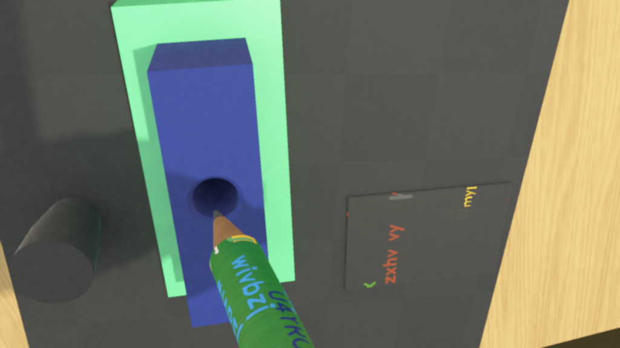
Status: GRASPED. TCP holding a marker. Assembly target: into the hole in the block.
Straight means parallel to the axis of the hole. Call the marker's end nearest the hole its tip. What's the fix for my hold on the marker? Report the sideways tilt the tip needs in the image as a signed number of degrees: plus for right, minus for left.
12°
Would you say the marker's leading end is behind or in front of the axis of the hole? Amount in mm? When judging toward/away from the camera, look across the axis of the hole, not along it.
1.3 mm behind
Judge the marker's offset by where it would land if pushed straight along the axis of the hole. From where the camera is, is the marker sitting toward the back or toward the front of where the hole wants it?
back
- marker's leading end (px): (215, 212)
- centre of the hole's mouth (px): (215, 200)
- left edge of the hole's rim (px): (191, 201)
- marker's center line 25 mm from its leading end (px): (231, 246)
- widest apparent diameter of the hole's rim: 47 px
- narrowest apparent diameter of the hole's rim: 40 px
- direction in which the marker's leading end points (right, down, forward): [-0.37, -0.43, 0.83]
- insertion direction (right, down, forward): [-0.17, -0.45, 0.88]
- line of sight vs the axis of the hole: 30°
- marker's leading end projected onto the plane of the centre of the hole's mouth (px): (215, 203)
